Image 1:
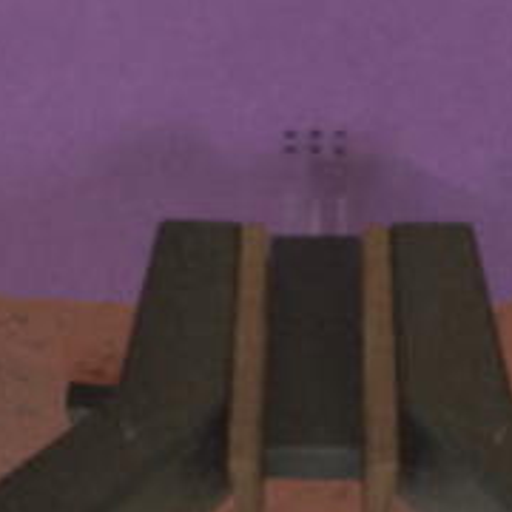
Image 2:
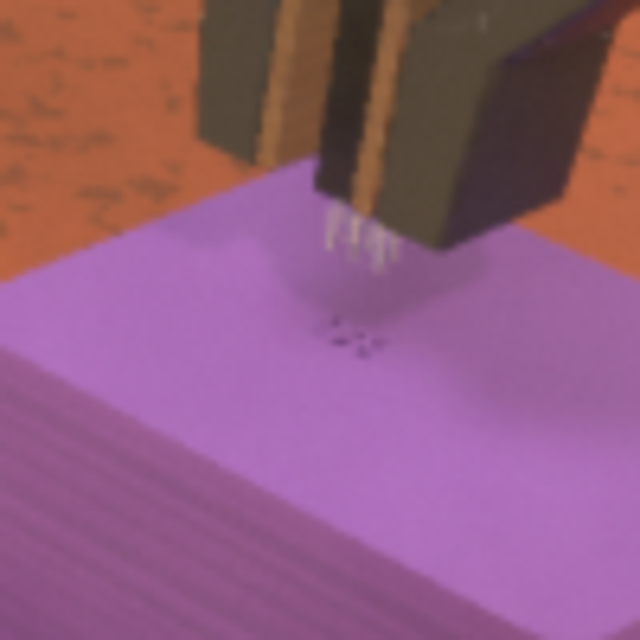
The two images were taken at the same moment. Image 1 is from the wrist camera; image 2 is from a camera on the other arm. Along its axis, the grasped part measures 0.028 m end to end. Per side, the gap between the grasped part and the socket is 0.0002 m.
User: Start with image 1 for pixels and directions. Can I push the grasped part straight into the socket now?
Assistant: Yes. It's lined up and straight, so push it straight in.
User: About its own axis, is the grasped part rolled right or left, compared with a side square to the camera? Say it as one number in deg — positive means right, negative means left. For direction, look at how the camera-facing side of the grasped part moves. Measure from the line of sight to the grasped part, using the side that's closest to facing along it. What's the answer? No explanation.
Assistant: 0
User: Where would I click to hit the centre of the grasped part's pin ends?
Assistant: (316, 207)
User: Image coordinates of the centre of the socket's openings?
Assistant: (316, 143)
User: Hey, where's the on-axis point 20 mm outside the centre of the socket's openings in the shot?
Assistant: (314, 303)
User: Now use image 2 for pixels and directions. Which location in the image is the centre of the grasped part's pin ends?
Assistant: (361, 254)
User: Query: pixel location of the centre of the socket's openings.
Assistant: (348, 337)
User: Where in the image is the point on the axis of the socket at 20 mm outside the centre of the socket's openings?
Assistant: (381, 138)
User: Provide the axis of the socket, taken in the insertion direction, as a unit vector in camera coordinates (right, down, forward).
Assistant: [-0.07, 0.84, 0.54]
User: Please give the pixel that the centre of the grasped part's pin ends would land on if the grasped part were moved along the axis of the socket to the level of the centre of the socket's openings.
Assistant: (347, 337)
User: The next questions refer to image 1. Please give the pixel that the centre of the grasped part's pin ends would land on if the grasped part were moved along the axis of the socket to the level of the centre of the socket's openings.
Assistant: (316, 143)
